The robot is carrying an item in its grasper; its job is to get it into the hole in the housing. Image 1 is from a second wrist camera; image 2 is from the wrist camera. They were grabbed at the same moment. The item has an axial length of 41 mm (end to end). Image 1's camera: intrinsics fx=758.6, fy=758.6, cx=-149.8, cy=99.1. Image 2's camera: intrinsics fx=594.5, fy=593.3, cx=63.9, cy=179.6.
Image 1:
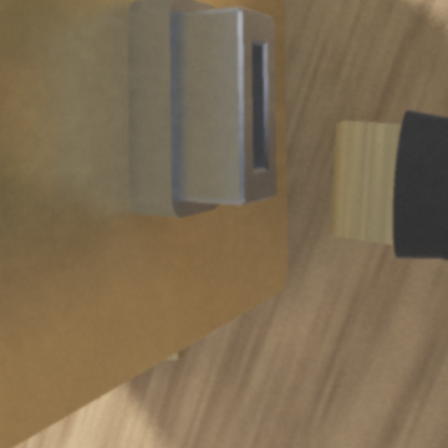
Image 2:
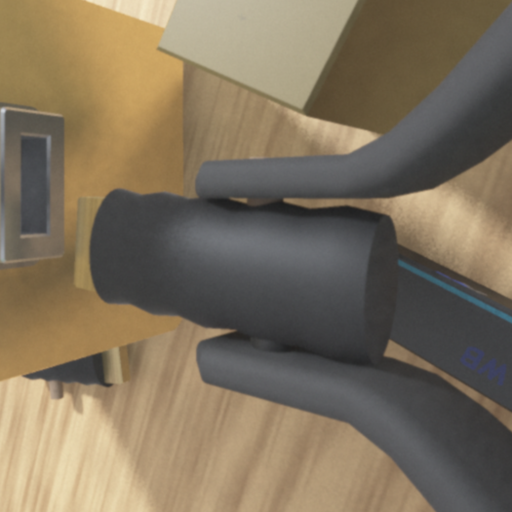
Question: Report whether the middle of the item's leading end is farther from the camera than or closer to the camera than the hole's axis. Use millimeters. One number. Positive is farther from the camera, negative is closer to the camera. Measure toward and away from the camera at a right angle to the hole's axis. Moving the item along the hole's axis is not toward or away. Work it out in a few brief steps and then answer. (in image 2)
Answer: Image 2: tip at (83, 240), hole at (35, 185)
Image 1: tip at (336, 177), hole at (260, 106)
Let g be the gap along the axis, d the offset away from image 2's camera, and s the offset downward in image 2
s ≈ 8.2 mm
In image 2 it looks 7.0 mm out along the axis: 0.69 g + 0.73 d - 0.05 s = 7.0
In image 1 it looks 7.7 mm out along the axis: 0.96 g + 0.27 d - 0.02 s = 7.7
Solving: g = 7.3 mm, d = 3.3 mm
So: +3.3

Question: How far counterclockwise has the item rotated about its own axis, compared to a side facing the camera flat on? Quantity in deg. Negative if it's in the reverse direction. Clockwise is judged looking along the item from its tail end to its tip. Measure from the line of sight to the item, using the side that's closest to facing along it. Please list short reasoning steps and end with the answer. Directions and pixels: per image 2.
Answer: Across its tip, its midline runs from (81, 282) to (85, 198)
Square to the camera, that would run from (77, 283) to (90, 199)
So it's rolled about 9° counterclockwise
So: +9

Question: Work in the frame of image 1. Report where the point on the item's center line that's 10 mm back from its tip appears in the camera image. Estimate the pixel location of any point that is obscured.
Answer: (444, 188)

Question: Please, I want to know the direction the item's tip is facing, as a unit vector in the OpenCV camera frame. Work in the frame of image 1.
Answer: [-0.72, -0.05, 0.69]

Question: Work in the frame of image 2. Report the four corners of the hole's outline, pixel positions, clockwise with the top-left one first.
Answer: (22, 135), (48, 137), (48, 233), (22, 235)

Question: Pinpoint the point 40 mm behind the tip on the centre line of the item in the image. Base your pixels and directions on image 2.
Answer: (373, 287)

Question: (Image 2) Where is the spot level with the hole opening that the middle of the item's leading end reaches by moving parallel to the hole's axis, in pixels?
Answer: (49, 238)

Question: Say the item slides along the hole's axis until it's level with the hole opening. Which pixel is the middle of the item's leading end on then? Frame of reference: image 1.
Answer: (268, 173)

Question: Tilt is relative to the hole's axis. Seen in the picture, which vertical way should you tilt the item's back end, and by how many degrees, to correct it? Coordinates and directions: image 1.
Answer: Up, 4°

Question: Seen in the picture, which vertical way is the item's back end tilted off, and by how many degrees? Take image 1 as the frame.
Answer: Down, 4°
